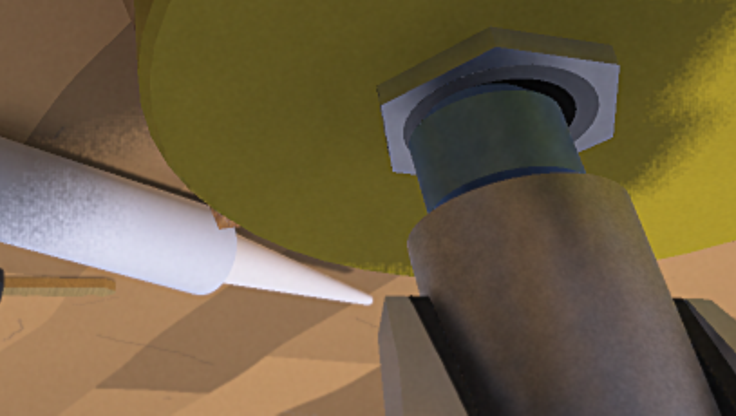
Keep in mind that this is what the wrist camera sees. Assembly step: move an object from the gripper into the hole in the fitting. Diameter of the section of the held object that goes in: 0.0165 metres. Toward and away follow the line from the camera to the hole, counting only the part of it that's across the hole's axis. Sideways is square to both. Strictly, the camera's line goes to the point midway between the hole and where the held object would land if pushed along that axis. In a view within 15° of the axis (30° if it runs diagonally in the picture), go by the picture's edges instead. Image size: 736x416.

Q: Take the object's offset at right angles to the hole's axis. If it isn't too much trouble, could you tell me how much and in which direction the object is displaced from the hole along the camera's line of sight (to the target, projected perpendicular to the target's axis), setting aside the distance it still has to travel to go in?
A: 5 mm toward the camera

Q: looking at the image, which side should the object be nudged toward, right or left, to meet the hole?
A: right

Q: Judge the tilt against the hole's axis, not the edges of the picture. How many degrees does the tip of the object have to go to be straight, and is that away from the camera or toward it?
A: 4°, away from the camera

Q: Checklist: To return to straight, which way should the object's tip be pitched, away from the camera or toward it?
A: The tip should be pitched 4° away from the camera.

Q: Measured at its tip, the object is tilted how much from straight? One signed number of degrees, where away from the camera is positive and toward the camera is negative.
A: -4°

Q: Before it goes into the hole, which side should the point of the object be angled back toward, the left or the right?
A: It should be angled back toward the right.

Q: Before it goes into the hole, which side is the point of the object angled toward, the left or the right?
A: It's angled toward the left.

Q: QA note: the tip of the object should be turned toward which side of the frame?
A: Right
